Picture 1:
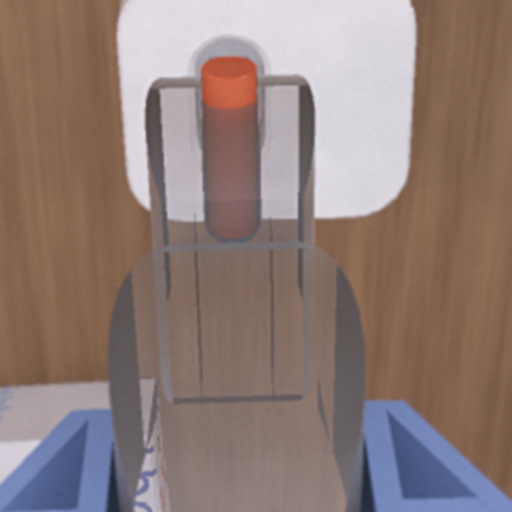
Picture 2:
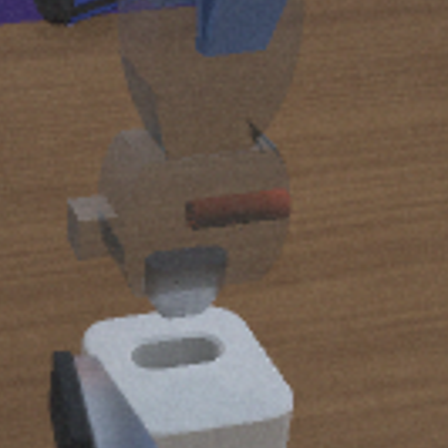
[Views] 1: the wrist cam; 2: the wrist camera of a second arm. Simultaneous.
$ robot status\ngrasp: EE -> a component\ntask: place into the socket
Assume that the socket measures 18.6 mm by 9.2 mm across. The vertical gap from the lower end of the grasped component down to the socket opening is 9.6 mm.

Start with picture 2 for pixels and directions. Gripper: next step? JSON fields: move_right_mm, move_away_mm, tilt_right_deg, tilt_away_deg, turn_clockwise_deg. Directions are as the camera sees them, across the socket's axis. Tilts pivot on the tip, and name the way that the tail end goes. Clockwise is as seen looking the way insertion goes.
{"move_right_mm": -0.6, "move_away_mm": -0.3, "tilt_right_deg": 0, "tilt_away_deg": 0, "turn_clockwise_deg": 0}
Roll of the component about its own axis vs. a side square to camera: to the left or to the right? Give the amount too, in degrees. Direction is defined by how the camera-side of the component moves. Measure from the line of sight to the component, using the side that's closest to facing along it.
22° right
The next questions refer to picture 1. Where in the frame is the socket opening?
(230, 107)
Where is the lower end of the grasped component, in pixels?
(230, 135)
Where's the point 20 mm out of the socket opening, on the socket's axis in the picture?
(232, 180)
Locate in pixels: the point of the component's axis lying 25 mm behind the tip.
(233, 238)
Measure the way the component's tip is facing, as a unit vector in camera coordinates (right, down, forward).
[-0.04, -0.54, 0.84]
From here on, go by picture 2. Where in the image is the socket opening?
(175, 349)
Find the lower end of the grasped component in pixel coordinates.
(181, 311)
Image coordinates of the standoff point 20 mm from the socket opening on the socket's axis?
(182, 268)
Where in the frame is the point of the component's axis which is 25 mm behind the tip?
(191, 203)
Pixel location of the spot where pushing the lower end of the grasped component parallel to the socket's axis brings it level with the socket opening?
(178, 349)
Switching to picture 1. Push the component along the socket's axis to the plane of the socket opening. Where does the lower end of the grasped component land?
(229, 102)
